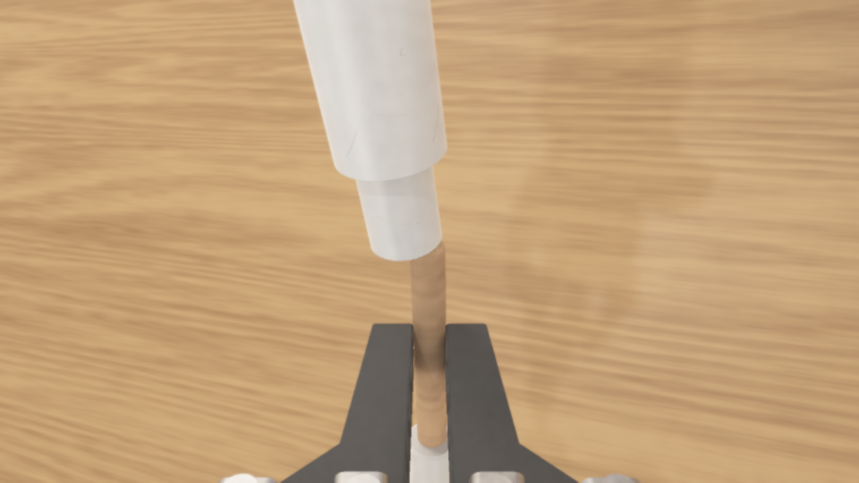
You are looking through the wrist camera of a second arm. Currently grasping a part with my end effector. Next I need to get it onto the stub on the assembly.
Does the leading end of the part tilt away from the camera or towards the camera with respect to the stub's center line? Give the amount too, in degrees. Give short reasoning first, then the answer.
If it were straight, the part would be seen about 60° from end-on
It's seen about 56° from end-on
Its back end leans 60 - 56 = 4° towards the camera, so its leading end points away from the camera
Answer: 4° away
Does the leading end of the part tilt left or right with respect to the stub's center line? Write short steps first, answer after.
Leading end at [406, 240]
30 mm back along its center line: [374, 62]
If it were straight, that would be at [398, 55]
The difference has a component of 23.5 px left
At about 7.21 px/mm, that's 23.5 / 7.21 = 3.3 mm
Its back end leans asin(3.3 / 30) = 6° that way, so its leading end points right
Answer: right
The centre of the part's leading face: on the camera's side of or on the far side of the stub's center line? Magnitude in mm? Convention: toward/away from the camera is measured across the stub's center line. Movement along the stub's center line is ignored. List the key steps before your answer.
Leading end at [406, 240], stub at [427, 244]
Gap along the axis ≈ 2.3 mm
Pushed straight on, it lands at [407, 251]
Its miss has a component of 6.8 px towards the camera
Scale that way ≈ 2.99 px/mm
Offset = 6.8 / 2.99 = 2.3 mm
Answer: 2.3 mm to the camera's side
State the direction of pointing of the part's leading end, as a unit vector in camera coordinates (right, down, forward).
[0.12, 0.81, 0.57]
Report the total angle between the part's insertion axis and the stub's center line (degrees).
8
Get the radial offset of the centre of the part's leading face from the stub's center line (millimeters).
4.2
